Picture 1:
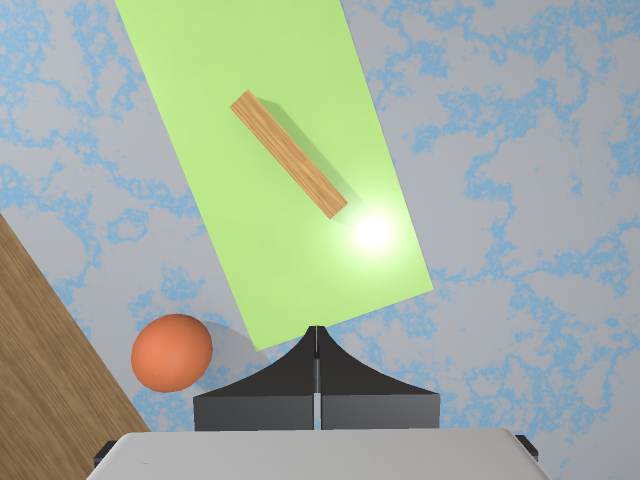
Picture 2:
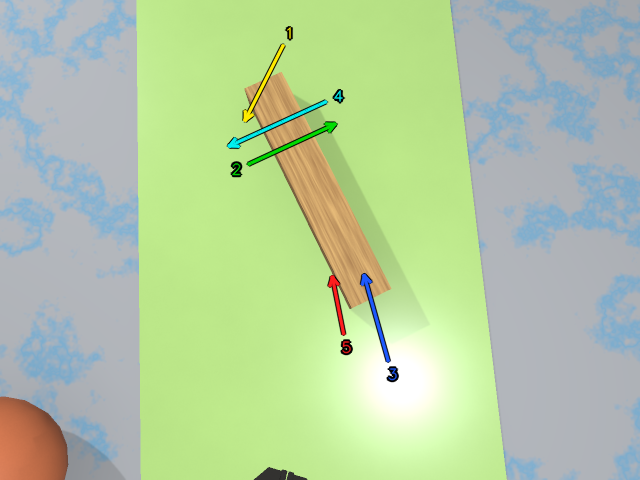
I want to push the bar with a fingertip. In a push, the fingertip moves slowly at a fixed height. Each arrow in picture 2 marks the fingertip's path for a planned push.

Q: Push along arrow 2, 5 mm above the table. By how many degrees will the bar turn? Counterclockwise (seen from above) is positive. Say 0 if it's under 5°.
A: -35

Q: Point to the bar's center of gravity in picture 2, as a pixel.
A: [315, 190]
